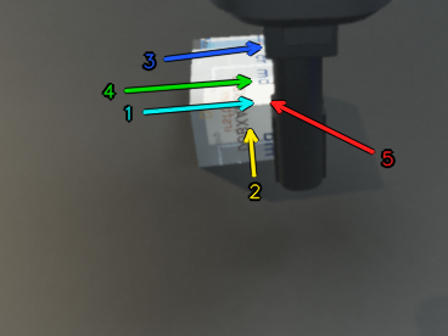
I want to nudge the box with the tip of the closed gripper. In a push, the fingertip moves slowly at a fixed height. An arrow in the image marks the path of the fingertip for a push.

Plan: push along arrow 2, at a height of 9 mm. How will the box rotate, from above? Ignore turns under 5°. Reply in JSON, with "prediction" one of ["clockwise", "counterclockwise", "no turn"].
{"prediction": "no turn"}
